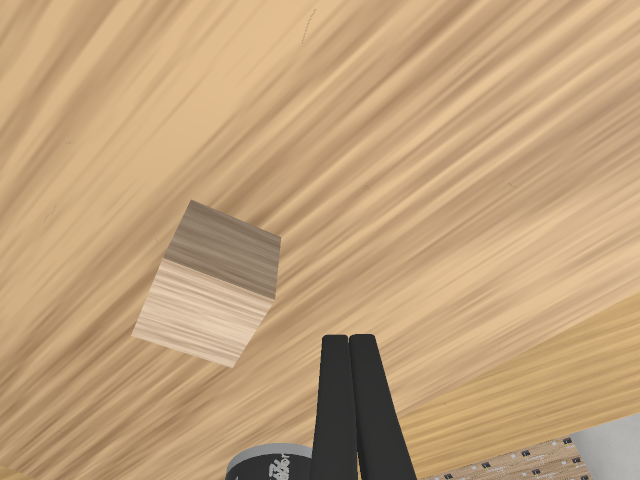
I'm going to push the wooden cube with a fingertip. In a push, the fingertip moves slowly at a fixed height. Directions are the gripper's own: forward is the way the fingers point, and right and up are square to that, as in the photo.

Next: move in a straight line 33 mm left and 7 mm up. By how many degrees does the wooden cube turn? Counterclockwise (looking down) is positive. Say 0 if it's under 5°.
-21

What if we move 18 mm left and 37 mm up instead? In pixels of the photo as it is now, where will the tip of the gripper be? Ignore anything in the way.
(280, 246)

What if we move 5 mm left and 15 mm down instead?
(331, 383)

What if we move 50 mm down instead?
(342, 446)
